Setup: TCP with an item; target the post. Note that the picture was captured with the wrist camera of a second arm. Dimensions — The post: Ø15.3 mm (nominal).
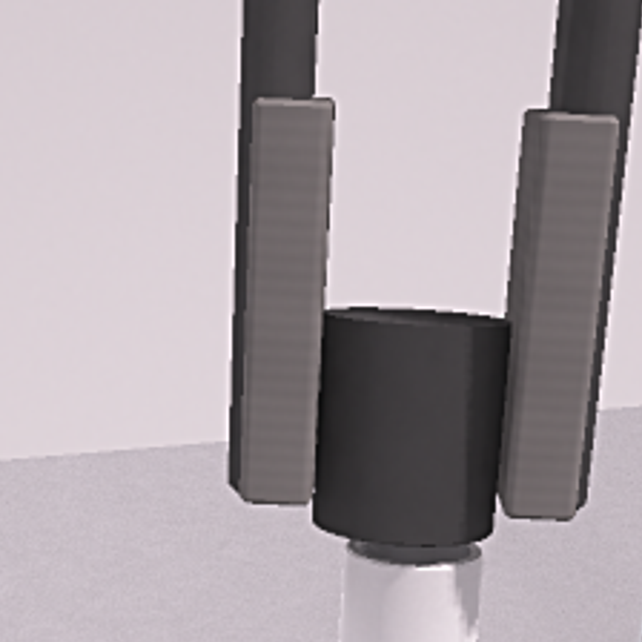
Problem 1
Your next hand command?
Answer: Swing the item's tail end 3.5° toward the viewer, pivoting on its bottom. Shift the item 1.5 mm to the right and 0.8 mm toward the viewer. Then slide it straight on.
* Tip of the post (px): (414, 547)
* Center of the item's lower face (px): (402, 526)
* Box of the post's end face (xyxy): [344, 528, 483, 567]
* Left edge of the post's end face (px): (344, 542)
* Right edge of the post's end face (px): (484, 552)
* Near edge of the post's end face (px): (413, 567)
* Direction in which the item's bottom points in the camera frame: [-0.05, 0.94, 0.32]
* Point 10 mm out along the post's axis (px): (421, 457)
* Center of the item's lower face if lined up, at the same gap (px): (415, 529)
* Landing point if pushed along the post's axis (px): (400, 544)
